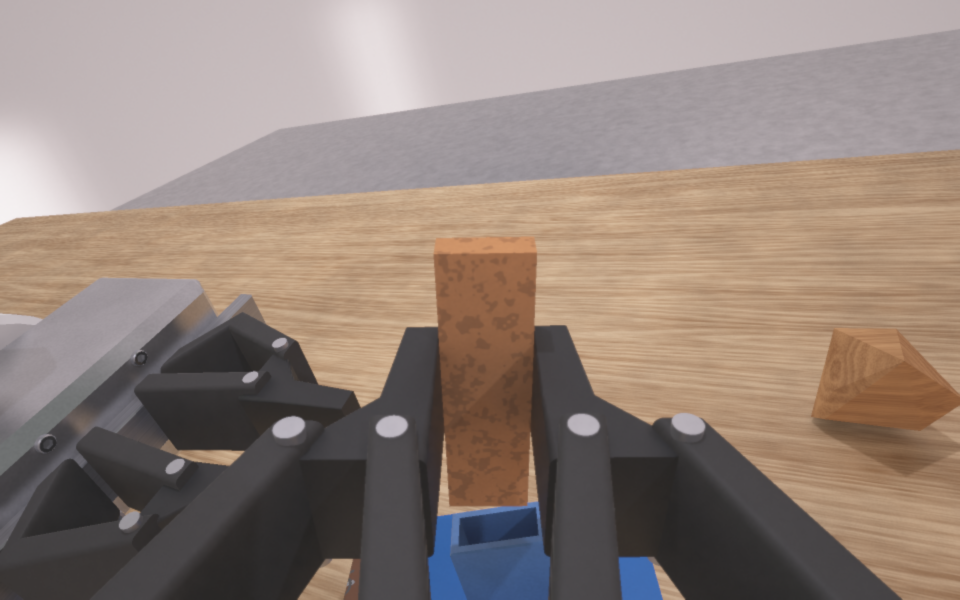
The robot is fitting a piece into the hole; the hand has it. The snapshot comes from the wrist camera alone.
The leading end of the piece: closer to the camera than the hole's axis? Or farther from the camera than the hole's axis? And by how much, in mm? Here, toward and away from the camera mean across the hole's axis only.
Farther, 0.3 mm
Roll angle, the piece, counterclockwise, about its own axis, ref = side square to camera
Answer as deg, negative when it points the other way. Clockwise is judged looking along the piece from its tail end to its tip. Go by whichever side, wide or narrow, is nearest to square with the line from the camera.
0
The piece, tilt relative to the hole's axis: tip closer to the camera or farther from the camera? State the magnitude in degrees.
Farther, 3°
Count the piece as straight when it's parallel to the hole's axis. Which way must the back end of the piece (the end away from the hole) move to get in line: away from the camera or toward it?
Away from the camera
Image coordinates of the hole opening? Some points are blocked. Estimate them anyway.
[497, 526]
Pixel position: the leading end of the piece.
[488, 494]
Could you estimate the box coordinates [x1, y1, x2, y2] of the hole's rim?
[458, 506, 538, 546]
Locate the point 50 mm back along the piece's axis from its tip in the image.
[485, 309]
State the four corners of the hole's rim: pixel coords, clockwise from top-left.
[459, 518], [536, 506], [538, 535], [458, 546]
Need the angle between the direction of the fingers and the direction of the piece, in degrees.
90°
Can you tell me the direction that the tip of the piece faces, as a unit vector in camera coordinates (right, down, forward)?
[0.02, 0.86, 0.51]
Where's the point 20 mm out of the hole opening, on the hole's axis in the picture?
[479, 467]
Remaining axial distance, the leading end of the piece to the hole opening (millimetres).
10.8 mm
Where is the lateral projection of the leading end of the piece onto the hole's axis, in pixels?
[488, 495]
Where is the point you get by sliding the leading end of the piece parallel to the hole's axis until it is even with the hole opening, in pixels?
[497, 525]
